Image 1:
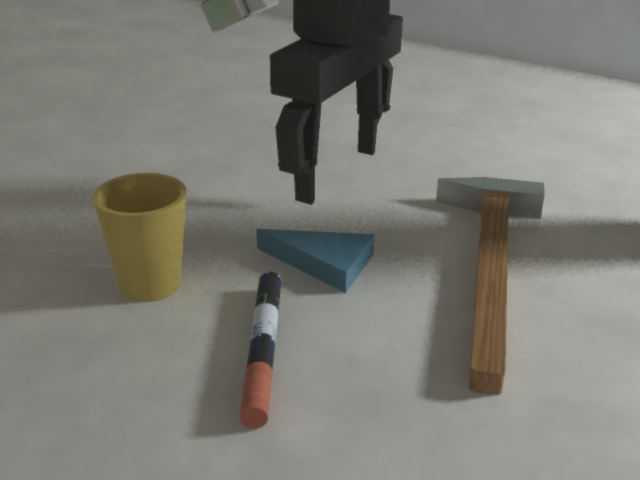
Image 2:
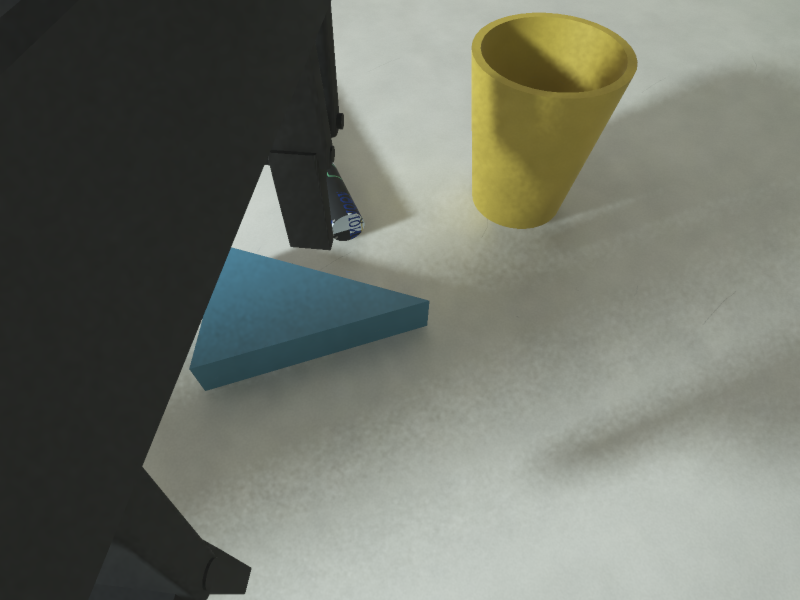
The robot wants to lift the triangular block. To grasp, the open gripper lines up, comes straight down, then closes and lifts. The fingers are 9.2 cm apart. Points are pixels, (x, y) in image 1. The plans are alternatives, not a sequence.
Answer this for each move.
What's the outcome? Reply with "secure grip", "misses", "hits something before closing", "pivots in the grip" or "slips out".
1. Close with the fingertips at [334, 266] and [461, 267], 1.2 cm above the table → hits something before closing
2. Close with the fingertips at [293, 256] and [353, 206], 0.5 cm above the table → hits something before closing
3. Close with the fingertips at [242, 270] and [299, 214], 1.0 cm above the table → secure grip
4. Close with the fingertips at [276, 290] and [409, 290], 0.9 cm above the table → hits something before closing
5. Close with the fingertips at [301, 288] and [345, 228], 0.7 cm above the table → secure grip
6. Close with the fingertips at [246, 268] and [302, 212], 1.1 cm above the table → secure grip
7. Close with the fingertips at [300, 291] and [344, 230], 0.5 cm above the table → secure grip
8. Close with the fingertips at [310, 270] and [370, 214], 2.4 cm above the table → misses
